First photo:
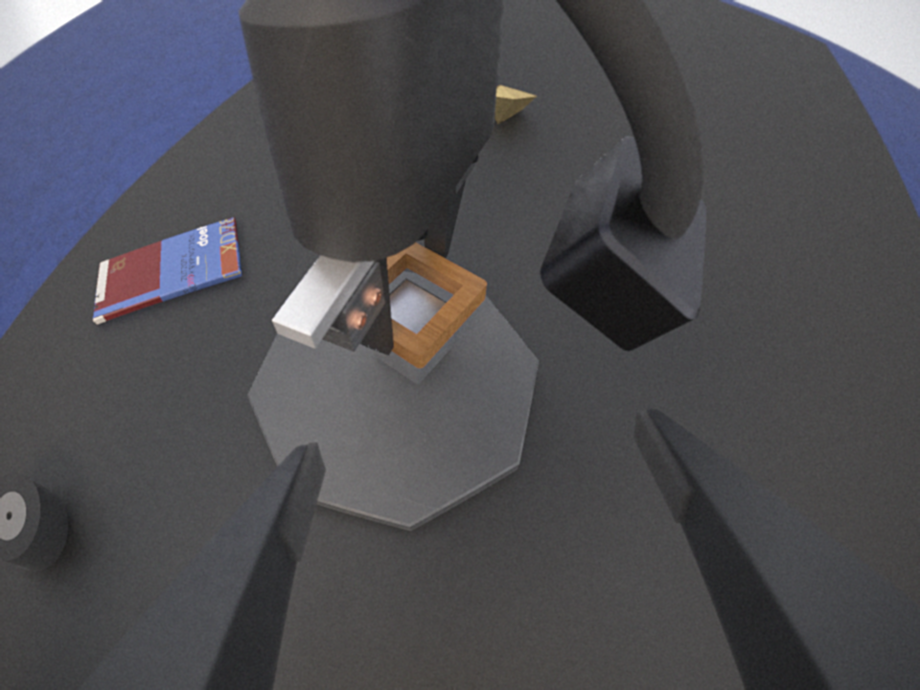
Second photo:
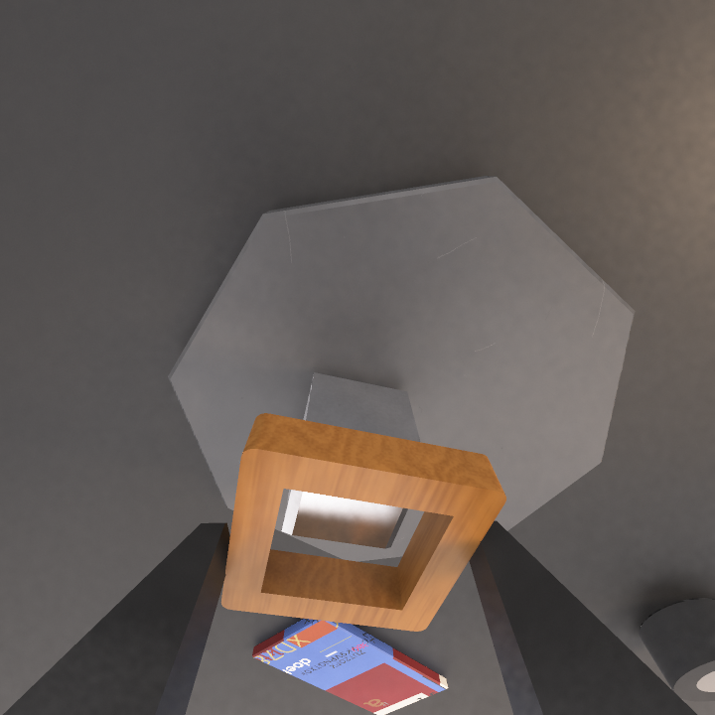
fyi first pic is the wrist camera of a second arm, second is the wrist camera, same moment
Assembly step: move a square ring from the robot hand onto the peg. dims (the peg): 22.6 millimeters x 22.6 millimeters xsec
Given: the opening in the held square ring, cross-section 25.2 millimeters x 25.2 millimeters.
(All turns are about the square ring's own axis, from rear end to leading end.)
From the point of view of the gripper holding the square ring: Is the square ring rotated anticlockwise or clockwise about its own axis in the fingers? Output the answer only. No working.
Clockwise
